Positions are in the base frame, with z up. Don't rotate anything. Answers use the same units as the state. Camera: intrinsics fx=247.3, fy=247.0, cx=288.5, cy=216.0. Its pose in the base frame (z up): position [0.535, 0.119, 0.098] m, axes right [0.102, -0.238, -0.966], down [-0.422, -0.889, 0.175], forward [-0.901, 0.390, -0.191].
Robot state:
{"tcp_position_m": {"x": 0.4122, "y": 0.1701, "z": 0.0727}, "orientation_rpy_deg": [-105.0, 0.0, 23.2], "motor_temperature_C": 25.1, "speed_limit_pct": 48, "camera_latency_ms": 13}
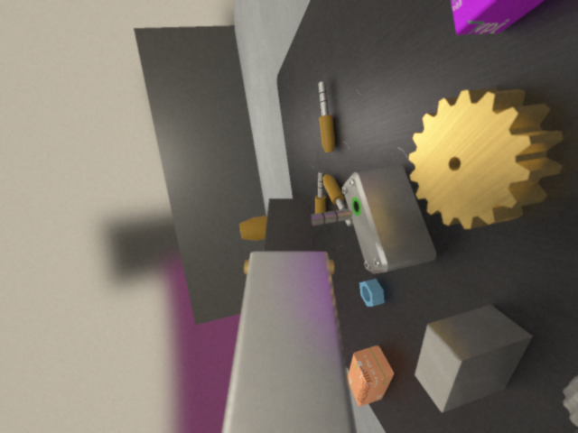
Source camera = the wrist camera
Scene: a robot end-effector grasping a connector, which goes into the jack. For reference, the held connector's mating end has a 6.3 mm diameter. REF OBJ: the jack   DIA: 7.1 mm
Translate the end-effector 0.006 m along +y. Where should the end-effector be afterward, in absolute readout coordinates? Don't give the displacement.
{"x": 0.4122, "y": 0.1761, "z": 0.0727}
